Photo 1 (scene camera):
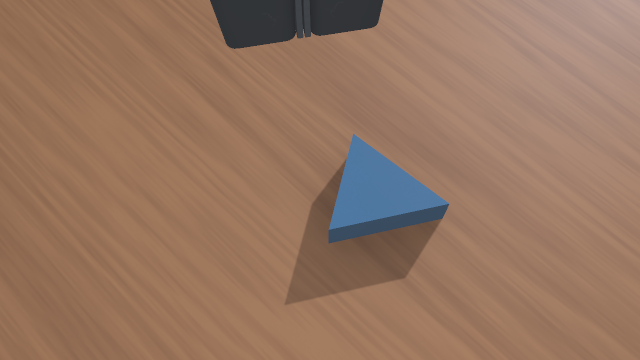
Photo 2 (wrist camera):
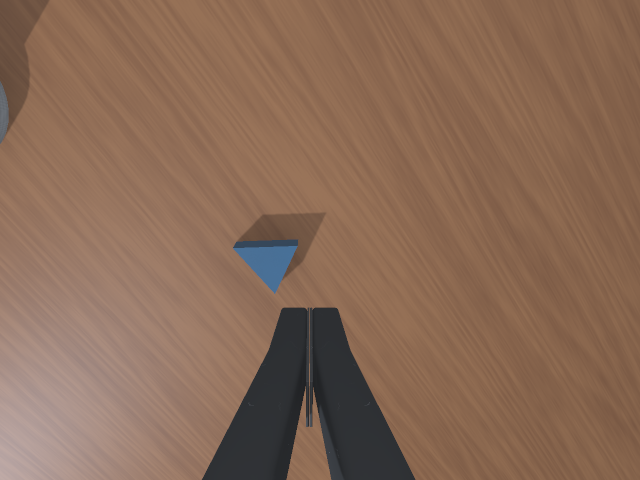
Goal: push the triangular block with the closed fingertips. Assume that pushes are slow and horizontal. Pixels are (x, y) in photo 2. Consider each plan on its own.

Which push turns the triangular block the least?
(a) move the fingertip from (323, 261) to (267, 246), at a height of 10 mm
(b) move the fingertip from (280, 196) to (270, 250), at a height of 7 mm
(b)
